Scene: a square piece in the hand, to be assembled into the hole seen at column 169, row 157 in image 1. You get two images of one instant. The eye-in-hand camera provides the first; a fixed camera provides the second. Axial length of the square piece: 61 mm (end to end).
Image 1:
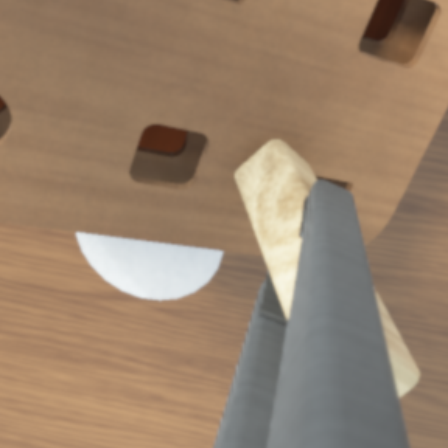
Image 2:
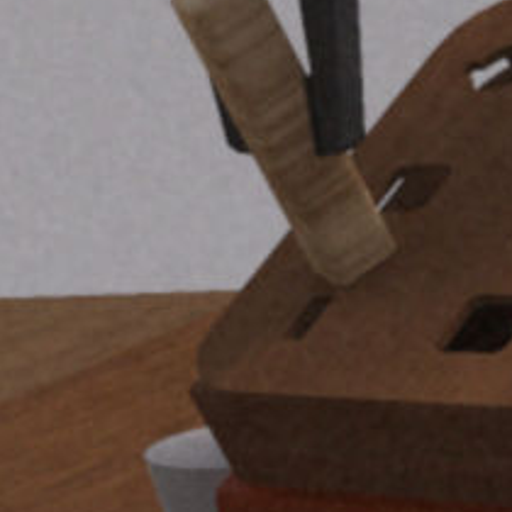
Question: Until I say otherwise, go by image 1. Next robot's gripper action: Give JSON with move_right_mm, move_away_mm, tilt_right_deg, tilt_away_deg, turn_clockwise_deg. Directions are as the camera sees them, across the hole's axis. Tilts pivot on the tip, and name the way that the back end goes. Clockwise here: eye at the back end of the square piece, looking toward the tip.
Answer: {"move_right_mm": -18.6, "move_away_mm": -12.0, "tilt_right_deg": 2, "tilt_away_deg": -1, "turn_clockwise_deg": -28}
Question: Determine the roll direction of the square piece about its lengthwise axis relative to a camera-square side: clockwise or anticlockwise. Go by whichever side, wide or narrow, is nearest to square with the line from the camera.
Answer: Anticlockwise
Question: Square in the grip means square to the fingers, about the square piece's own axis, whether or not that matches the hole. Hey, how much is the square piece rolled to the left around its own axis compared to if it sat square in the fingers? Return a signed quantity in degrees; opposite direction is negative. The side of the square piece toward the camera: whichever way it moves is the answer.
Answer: -25
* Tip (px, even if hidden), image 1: x=272, y=171
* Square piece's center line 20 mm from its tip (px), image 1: x=297, y=225
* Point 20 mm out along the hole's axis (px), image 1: x=186, y=212
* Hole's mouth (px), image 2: x=409, y=188
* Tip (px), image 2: x=355, y=260
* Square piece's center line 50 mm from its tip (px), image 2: x=238, y=38
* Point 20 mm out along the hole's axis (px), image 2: x=366, y=103
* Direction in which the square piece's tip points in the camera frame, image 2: [0.48, 0.75, 0.45]
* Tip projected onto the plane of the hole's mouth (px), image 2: x=358, y=264
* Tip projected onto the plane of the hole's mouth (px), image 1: x=271, y=168
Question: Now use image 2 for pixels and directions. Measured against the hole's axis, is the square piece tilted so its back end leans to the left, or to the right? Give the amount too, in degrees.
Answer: 0 degrees
